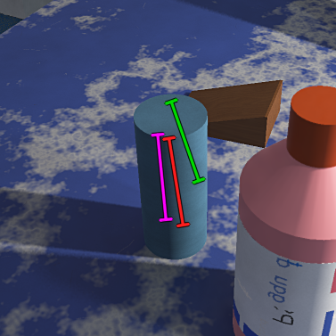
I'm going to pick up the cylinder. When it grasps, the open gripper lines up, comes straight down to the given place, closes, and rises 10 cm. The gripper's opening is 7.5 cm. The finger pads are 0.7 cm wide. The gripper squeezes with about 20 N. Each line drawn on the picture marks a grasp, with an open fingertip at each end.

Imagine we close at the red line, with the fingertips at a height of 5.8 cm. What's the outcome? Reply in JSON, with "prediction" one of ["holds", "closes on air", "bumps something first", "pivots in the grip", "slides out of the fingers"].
{"prediction": "holds"}
